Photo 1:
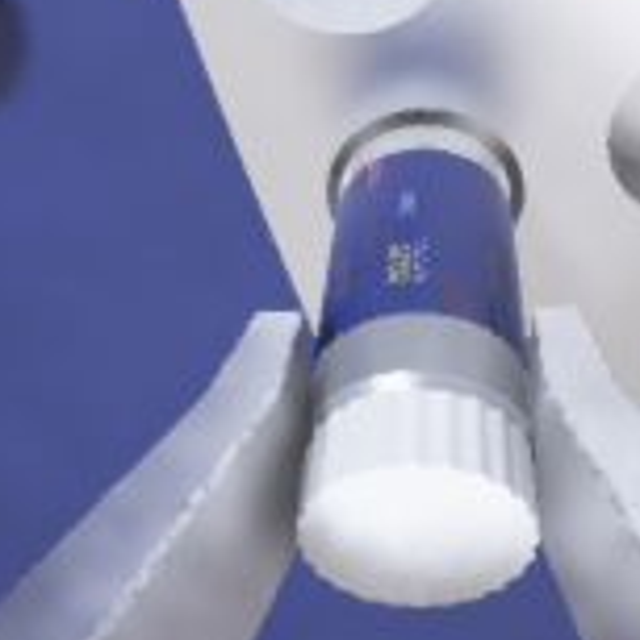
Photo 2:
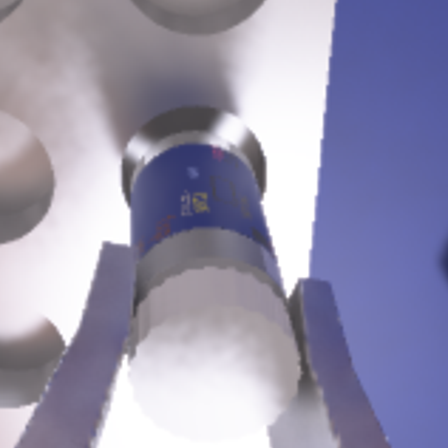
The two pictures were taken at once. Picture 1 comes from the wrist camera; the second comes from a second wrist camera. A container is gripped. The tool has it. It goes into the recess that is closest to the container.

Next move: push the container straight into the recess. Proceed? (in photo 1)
Yes. It's lined up and straight, so slide it straight in.
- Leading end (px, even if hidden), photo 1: [424, 193]
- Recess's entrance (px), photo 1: [425, 196]
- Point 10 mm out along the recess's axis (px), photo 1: [424, 228]
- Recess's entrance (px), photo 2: [194, 178]
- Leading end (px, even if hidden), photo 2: [193, 188]
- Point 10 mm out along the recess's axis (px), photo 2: [196, 195]
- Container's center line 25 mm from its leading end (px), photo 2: [198, 235]
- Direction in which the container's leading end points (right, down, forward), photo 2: [-0.06, -0.55, 0.83]
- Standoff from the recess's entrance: 1.9 mm
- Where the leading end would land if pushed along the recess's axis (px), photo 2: [193, 185]
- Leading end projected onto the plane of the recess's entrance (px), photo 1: [425, 188]
